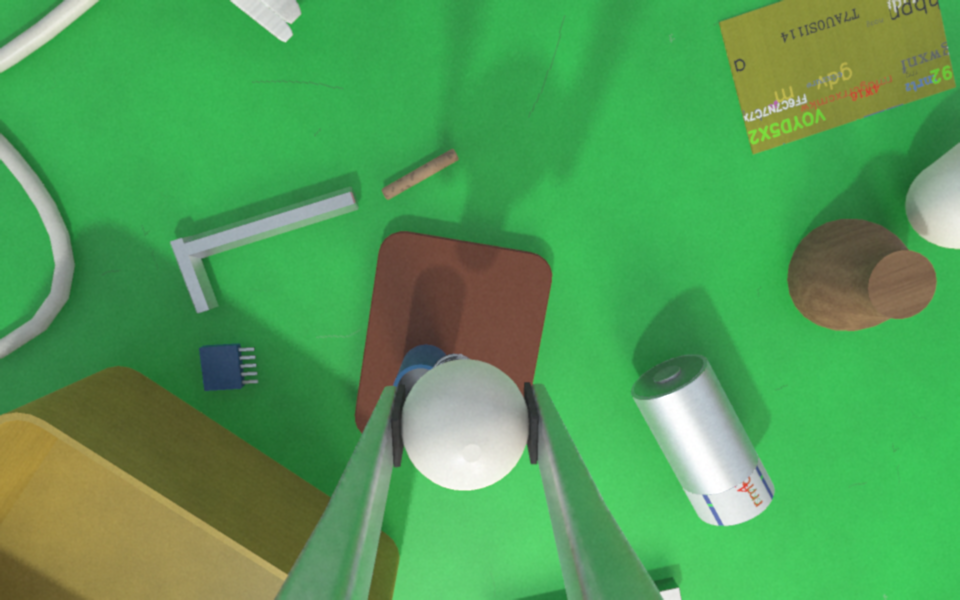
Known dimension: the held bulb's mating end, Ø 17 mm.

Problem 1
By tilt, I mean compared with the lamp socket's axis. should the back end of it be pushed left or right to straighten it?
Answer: left
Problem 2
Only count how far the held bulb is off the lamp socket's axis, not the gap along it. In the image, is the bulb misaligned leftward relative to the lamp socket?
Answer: No
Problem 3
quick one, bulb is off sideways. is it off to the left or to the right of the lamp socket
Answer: to the right
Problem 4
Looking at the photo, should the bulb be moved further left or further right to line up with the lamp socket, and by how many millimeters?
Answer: Further left, 11.1 mm
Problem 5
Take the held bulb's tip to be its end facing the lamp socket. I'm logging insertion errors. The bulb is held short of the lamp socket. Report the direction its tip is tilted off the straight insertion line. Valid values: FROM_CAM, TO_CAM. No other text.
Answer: TO_CAM
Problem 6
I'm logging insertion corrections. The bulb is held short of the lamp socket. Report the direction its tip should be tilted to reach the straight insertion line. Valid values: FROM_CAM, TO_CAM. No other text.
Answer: FROM_CAM
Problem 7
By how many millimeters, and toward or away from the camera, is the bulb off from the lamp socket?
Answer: 9.9 mm toward the camera.
